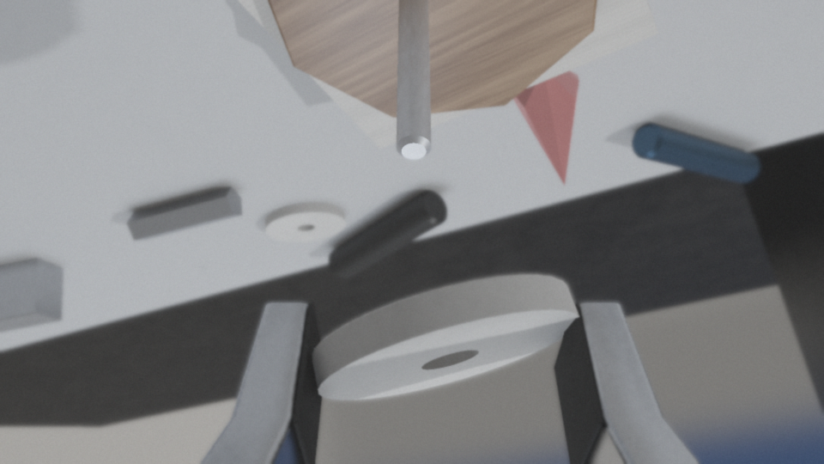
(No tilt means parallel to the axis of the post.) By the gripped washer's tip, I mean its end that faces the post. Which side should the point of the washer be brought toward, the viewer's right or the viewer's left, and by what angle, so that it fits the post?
The viewer's right, 14.3°

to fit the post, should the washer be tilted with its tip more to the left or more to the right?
right

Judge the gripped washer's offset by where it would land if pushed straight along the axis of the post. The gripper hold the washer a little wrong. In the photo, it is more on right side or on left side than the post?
Right side

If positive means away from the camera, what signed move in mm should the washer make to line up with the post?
+1.3 mm

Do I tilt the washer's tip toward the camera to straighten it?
No.
